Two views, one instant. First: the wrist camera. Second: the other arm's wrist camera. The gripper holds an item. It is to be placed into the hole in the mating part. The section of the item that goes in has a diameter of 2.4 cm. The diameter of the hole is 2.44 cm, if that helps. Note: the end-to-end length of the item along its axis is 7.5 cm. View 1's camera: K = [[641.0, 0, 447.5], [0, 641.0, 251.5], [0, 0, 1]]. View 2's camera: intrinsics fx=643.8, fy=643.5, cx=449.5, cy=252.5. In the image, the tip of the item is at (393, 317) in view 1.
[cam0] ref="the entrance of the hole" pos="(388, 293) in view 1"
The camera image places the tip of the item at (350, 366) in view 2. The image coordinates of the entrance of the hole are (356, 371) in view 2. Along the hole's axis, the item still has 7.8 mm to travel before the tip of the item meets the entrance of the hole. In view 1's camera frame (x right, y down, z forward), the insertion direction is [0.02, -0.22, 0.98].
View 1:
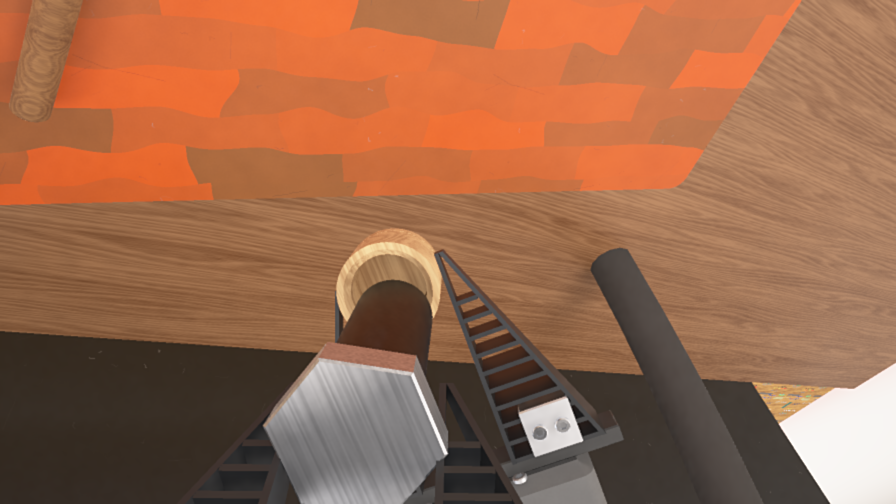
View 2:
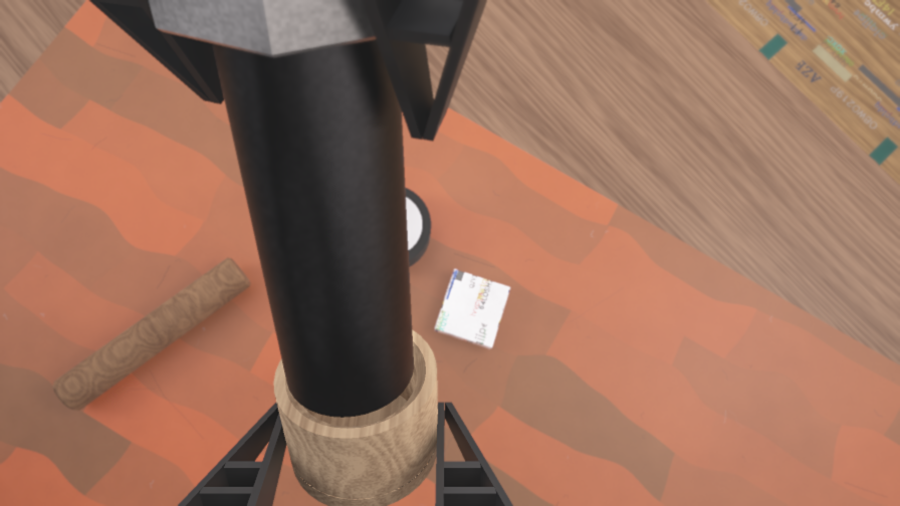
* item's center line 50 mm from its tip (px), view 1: (372, 385)
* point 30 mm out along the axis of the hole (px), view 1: (376, 323)
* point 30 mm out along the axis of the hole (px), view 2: (341, 253)
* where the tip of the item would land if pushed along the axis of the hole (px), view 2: (354, 394)
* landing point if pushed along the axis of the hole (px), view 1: (396, 309)
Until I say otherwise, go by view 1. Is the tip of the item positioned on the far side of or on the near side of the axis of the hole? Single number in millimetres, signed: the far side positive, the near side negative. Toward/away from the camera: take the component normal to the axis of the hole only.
4.4
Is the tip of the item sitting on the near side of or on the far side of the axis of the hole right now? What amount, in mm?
far side, 4.4 mm
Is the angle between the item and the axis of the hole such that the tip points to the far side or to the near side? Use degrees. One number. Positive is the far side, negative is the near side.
0
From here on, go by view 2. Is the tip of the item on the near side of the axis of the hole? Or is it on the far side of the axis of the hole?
near side
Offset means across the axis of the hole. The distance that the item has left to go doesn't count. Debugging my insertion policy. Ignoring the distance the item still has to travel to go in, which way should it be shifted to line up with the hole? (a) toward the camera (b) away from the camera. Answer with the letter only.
b
